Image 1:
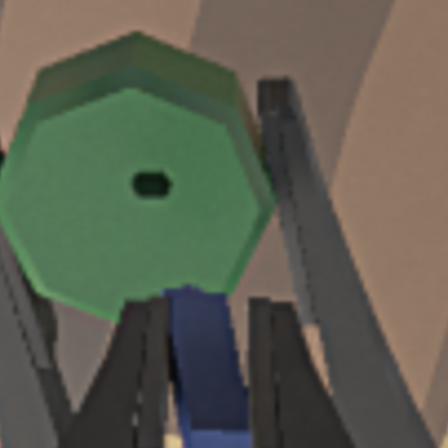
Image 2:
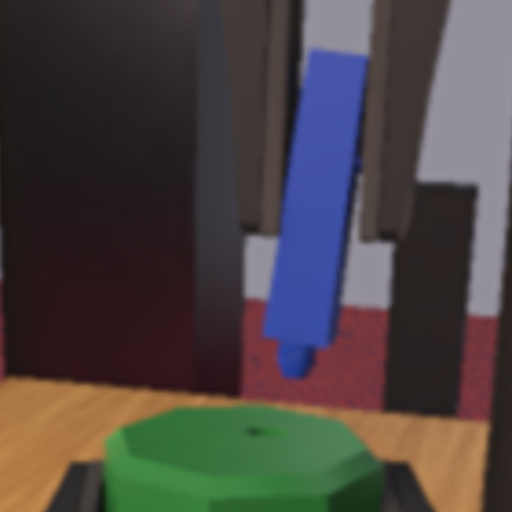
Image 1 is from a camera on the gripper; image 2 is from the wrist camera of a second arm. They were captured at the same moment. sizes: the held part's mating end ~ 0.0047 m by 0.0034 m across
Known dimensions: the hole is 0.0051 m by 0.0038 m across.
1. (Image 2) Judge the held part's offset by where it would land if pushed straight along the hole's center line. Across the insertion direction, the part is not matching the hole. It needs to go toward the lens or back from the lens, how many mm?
Back from the lens, 10.7 mm.
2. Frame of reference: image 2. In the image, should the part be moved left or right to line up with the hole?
Left
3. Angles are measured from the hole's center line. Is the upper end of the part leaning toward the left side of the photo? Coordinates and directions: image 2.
No
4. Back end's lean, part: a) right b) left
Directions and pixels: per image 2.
a
